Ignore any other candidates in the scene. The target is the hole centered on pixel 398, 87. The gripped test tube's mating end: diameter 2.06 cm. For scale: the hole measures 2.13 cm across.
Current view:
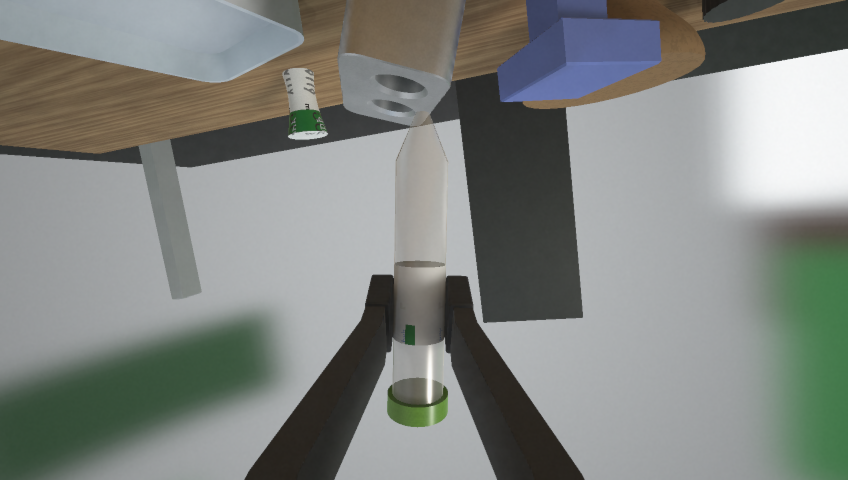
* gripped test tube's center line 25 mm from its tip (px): x=421, y=178
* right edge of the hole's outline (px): x=423, y=92
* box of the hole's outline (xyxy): [374, 76, 423, 97]
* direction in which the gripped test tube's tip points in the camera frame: [0.02, -1.00, -0.06]
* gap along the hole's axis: 1.3 cm
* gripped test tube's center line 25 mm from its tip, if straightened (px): x=411, y=177
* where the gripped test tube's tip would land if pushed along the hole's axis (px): x=428, y=79
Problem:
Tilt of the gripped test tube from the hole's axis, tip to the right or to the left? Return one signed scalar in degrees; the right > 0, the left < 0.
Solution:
-9.1
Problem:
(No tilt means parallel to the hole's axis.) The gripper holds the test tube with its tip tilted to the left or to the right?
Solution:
The tip is tilted to the left.
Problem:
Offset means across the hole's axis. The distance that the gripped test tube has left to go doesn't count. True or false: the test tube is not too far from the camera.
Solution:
True
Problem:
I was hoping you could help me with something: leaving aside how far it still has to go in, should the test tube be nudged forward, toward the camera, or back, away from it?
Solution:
back
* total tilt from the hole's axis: 9.1°
